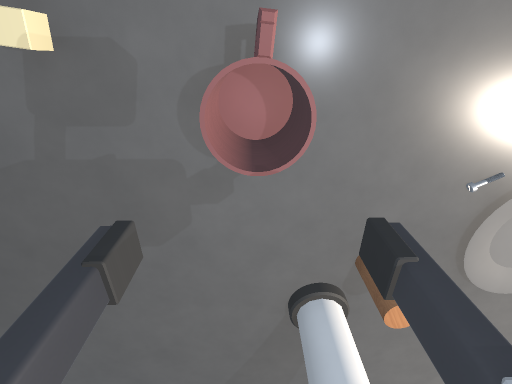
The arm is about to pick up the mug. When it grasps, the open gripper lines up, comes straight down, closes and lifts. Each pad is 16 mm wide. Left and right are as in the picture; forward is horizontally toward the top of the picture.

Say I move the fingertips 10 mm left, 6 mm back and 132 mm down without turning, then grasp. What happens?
A finger hits the mug on the way in.

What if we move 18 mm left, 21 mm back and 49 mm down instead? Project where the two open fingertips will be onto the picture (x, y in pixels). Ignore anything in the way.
(147, 217) and (294, 215)

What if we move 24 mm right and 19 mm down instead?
(207, 212) and (396, 210)

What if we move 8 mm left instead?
(118, 239) and (342, 237)

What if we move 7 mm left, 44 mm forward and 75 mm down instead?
(160, 95) and (314, 95)

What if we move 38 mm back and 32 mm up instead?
(127, 383) and (376, 377)

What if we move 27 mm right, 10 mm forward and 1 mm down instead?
(206, 215) and (435, 213)

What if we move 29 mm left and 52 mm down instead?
(123, 183) and (277, 182)
